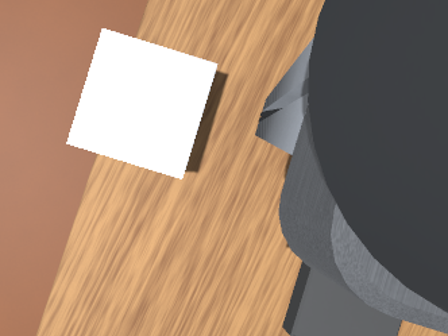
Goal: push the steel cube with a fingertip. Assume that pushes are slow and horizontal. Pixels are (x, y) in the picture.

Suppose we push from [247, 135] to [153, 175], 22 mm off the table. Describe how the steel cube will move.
It slides, and turns clockwise by about 30° (seen from above).
